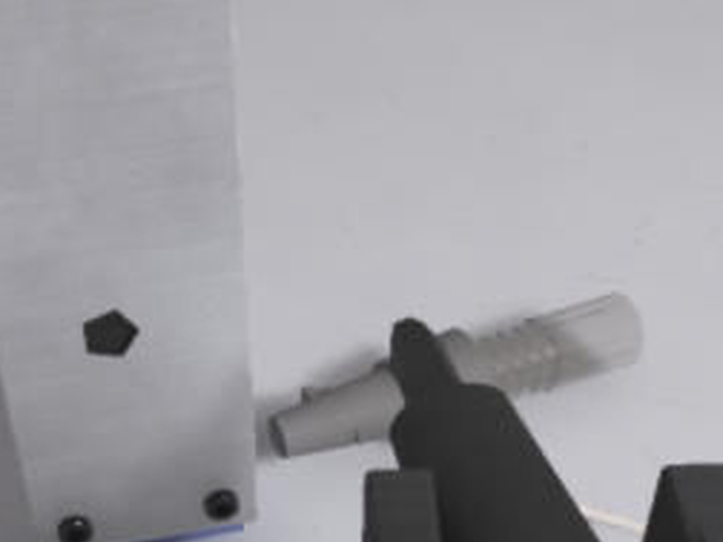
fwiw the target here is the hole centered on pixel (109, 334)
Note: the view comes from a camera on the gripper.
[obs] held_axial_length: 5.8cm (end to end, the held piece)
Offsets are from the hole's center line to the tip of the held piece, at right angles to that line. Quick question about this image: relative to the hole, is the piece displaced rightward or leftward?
It's displaced rightward.
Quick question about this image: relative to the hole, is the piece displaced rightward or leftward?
It's displaced rightward.
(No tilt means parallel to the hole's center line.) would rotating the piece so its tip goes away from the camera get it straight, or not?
yes
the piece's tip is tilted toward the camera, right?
yes
